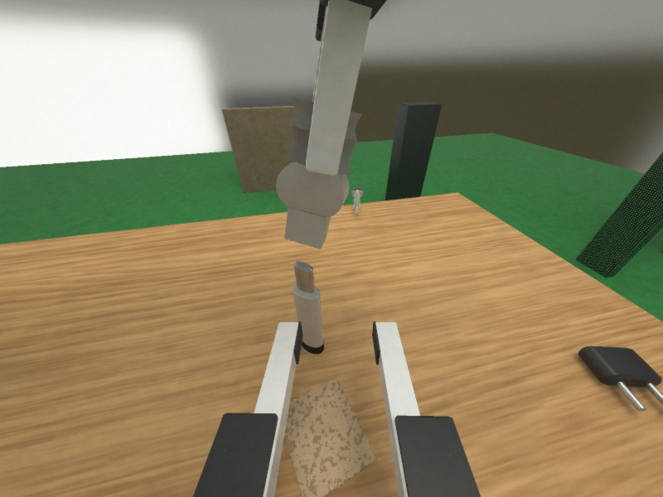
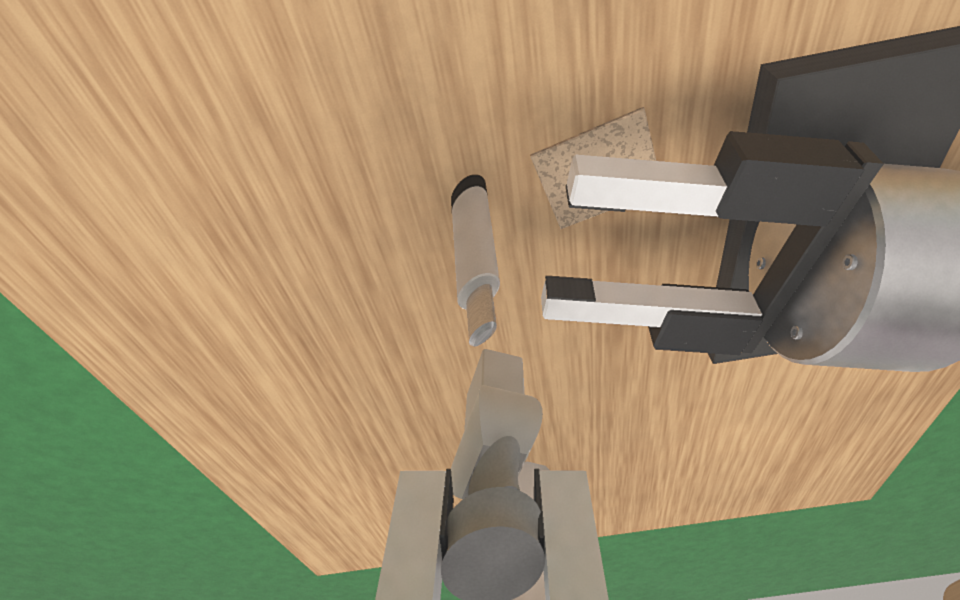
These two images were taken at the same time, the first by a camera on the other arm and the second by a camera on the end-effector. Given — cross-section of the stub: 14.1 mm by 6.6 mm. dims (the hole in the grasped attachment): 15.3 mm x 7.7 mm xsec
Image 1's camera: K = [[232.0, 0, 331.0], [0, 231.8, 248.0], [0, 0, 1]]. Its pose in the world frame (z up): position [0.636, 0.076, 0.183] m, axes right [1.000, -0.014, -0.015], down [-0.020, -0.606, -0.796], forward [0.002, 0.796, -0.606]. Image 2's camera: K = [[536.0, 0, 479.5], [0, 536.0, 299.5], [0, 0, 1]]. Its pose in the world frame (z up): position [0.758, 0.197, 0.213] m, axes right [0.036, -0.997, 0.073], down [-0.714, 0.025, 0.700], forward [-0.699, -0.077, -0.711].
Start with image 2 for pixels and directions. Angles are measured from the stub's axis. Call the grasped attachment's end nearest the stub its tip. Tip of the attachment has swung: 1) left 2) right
2

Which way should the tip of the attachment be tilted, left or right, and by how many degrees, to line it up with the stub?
Left, 4.7 degrees

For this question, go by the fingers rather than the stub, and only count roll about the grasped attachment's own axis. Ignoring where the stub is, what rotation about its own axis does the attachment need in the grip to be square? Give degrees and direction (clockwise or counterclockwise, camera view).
17.6° counterclockwise

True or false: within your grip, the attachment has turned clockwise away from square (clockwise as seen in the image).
True

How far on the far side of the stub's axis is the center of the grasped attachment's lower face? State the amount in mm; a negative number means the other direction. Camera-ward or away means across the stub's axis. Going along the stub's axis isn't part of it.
-3.3

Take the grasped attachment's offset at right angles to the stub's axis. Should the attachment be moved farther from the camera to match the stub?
Yes

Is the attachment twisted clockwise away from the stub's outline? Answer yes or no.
No

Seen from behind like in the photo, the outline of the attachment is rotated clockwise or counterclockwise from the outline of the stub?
counterclockwise

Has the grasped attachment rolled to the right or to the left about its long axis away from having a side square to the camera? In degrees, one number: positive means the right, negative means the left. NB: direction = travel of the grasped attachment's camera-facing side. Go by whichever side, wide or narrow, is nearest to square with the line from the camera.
15.9

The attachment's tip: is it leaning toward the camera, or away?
away

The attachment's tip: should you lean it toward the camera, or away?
toward
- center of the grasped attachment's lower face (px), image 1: x=305, y=239
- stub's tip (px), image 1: x=302, y=264
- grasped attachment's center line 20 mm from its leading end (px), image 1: x=311, y=204
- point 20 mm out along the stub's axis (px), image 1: x=299, y=236
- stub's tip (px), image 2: x=483, y=337
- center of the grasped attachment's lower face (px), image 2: x=494, y=377
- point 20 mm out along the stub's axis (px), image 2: x=487, y=384
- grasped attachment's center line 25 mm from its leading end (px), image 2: x=493, y=436
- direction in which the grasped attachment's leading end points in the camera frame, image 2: [0.03, -0.53, 0.85]
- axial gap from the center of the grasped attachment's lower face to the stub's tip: 19.7 mm
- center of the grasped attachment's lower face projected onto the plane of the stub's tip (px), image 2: x=488, y=330
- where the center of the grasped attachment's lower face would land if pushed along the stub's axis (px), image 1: x=308, y=266

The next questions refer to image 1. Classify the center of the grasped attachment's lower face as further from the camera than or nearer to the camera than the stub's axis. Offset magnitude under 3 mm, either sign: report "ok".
ok

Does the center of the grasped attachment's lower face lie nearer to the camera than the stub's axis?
yes
